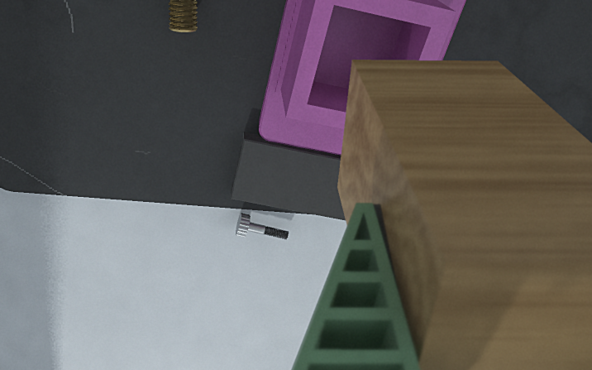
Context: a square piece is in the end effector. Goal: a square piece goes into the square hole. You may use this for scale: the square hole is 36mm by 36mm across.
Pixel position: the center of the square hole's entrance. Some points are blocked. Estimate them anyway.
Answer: (366, 67)
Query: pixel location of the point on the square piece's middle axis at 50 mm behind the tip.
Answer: (474, 239)
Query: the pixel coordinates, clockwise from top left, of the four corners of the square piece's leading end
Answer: (352, 59), (497, 60), (463, 188), (337, 187)
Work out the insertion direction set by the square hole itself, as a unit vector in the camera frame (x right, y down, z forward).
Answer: [-0.02, -0.56, 0.83]
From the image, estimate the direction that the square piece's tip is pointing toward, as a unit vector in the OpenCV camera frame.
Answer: [-0.01, -0.59, 0.80]
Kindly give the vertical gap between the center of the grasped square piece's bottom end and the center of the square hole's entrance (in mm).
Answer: 67.5 mm
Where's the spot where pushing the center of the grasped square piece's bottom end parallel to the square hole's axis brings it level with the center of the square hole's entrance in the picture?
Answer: (364, 58)
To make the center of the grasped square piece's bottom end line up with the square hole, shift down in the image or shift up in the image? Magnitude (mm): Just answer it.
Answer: down, 3.0 mm
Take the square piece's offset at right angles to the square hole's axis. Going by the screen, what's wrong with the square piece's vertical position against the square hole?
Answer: It's high
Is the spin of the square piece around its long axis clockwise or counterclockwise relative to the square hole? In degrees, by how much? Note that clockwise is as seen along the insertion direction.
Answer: counterclockwise, 11°
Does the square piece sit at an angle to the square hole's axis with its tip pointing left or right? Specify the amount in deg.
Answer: right, 1°
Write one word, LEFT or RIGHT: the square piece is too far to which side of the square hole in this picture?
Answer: LEFT
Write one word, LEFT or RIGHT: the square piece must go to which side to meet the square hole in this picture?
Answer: RIGHT
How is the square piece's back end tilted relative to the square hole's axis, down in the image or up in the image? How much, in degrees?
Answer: down, 2°
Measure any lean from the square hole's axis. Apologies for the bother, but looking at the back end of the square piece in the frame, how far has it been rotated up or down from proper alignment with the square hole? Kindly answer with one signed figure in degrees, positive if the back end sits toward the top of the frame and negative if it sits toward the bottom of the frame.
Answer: -2°
